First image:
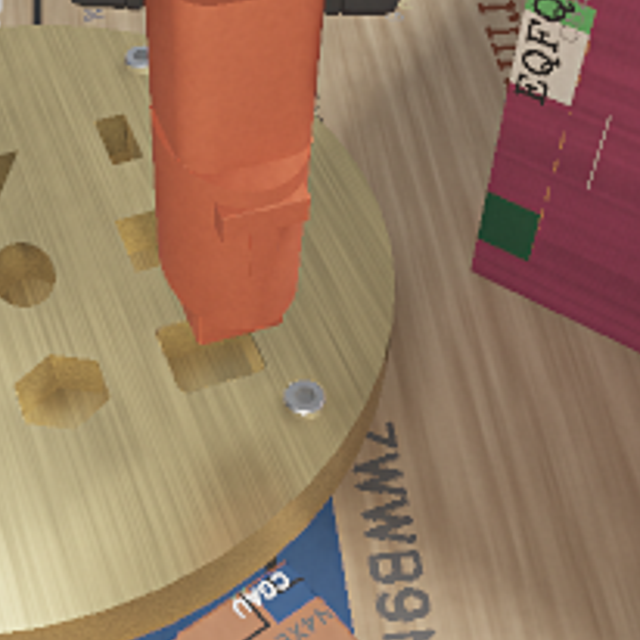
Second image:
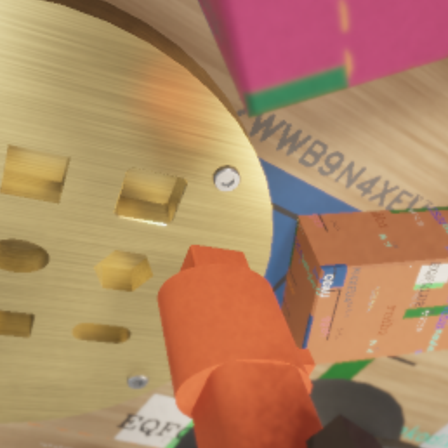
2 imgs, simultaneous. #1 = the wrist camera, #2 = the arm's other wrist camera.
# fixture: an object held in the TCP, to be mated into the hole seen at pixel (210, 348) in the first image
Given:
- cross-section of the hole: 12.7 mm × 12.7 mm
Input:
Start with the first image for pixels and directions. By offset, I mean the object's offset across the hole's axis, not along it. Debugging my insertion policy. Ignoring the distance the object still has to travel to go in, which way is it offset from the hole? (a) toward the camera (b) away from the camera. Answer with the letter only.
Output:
a

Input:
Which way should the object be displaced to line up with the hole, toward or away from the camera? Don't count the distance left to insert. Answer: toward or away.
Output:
away

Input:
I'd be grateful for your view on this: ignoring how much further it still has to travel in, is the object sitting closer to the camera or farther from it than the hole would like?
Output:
closer

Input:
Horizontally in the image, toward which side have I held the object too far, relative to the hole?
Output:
The right.

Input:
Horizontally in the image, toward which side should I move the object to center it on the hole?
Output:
The left.

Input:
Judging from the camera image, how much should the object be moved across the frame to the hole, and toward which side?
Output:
2.7 mm toward the left

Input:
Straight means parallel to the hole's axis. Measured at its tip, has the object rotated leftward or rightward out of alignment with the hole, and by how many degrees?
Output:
Leftward, 3°
